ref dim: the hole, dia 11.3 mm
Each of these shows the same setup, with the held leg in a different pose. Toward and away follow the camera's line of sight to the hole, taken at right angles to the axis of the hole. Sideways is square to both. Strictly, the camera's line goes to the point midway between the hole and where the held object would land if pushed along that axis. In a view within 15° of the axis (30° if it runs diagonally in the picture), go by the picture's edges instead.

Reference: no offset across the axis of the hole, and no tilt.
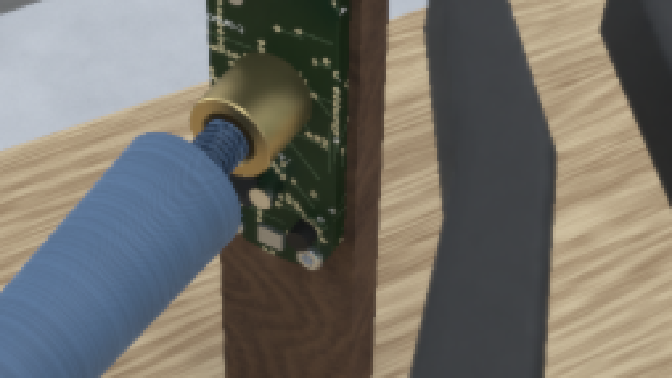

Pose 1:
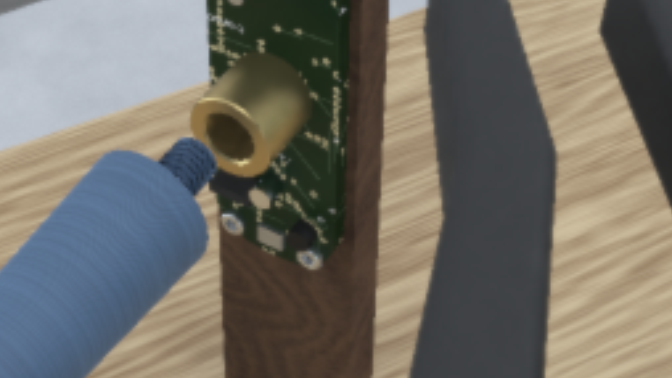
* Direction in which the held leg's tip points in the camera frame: [0.56, -0.46, 0.69]

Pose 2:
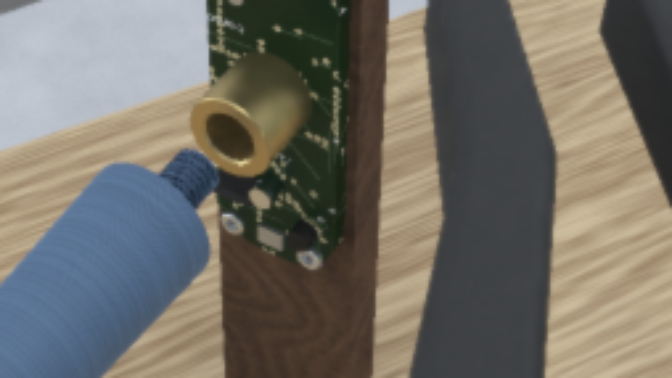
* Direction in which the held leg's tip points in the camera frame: [0.56, -0.46, 0.69]
